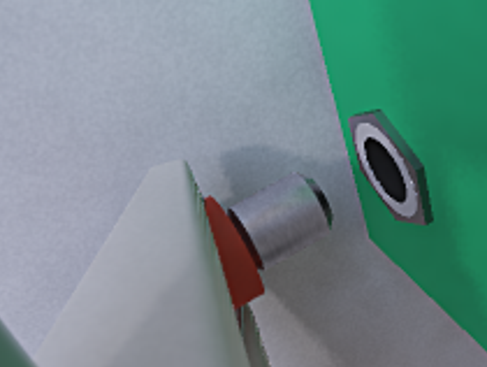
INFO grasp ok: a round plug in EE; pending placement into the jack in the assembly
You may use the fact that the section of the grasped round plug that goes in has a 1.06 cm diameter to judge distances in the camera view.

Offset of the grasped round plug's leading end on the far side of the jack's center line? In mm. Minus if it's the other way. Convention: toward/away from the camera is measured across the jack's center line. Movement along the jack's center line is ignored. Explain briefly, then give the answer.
Tip at [319, 199], jack at [385, 170]
Gap along the axis ≈ 10.4 mm
Pushed straight in, it lands at [379, 165]
Its miss has a component of 3.0 px to the far side
Scale that way ≈ 2.36 px/mm
Offset = 3.0 / 2.36 = 1.3 mm
Final answer: 1.3
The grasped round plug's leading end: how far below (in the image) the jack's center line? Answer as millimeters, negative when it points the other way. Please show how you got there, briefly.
Tip at [319, 199], jack at [385, 170]
Gap along the axis ≈ 10.4 mm
Pushed straight in, it lands at [379, 165]
Its miss has a component of 7.0 px toward the top of the picture
Scale that way ≈ 6.8 px/mm
Offset = 7.0 / 6.8 = 1.0 mm
Final answer: -1.0
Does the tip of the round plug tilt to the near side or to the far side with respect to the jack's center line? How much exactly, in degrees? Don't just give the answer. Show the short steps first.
If it were straight, the round plug would be seen about 76° from end-on
It's seen about 76° from end-on
Its back end leans 76 - 76 = 0°
Final answer: 0 degrees
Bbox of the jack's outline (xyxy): [364, 137, 407, 202]
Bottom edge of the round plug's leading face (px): [331, 220]
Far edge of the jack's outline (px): [374, 176]
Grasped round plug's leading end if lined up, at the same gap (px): [324, 204]
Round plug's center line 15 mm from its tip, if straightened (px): [230, 248]
